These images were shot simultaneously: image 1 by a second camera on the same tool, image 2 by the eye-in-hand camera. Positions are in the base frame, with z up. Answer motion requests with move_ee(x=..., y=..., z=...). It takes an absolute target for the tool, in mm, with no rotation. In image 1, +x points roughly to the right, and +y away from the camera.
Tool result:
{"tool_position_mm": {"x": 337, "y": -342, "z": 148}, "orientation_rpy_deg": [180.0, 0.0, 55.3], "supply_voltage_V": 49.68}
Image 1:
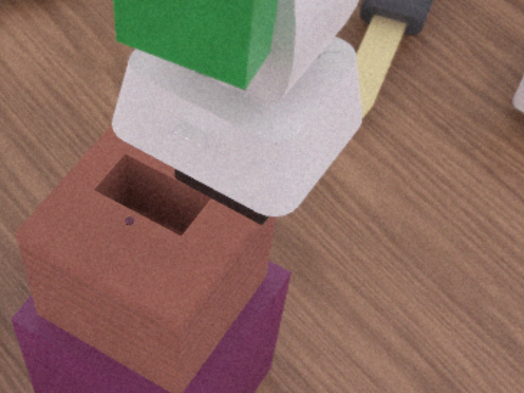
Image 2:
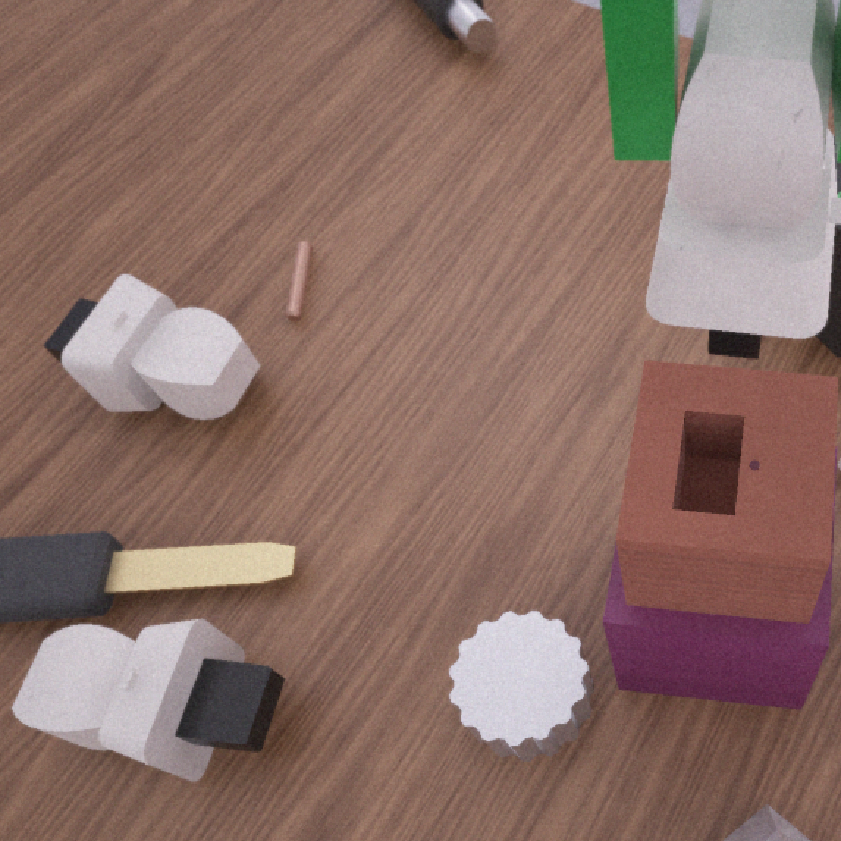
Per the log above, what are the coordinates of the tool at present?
{"x": 337, "y": -342, "z": 148}
